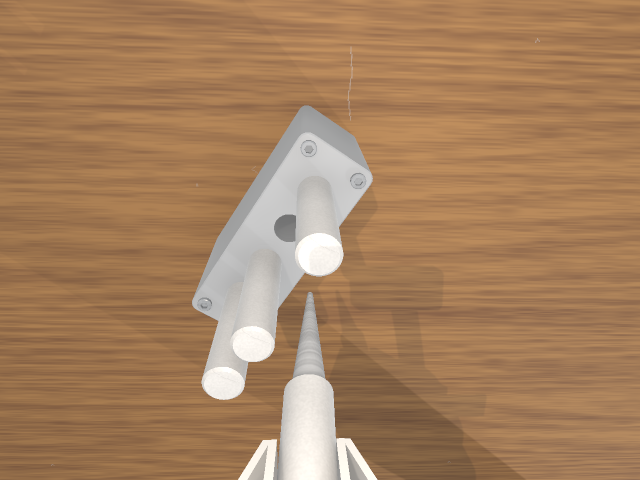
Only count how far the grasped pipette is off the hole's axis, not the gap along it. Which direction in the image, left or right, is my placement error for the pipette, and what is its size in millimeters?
Right, 8.9 mm

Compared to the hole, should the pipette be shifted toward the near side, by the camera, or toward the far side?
Toward the near side, 18.8 mm.

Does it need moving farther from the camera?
No.
